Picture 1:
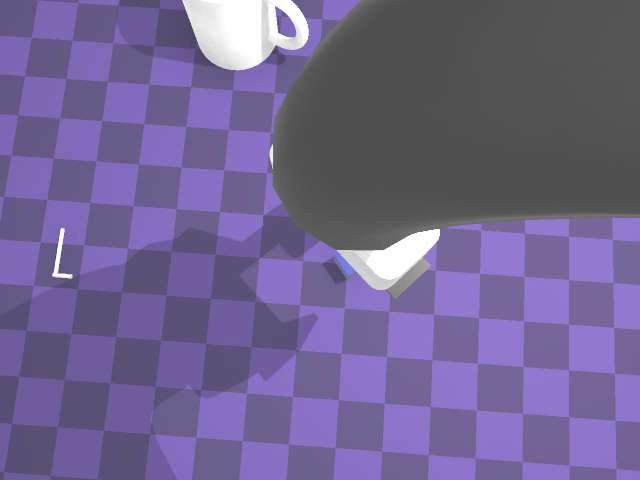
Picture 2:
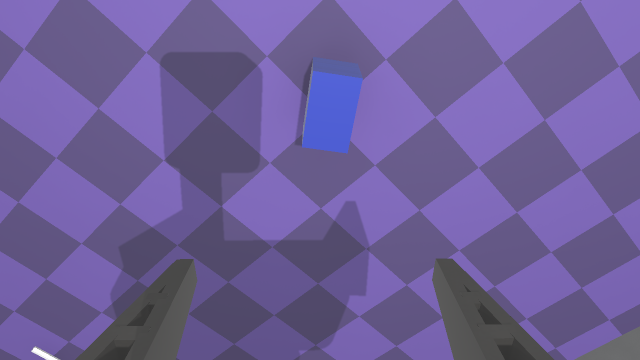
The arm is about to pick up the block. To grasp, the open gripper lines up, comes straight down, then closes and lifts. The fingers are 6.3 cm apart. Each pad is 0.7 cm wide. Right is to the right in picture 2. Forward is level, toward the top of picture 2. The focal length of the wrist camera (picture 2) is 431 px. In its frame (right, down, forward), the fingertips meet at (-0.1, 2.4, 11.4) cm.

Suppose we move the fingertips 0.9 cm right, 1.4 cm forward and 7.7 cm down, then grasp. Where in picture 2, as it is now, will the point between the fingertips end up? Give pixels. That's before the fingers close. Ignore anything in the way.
(337, 116)

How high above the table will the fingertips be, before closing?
2.8 cm

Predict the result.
The fingers miss it, and close on air.
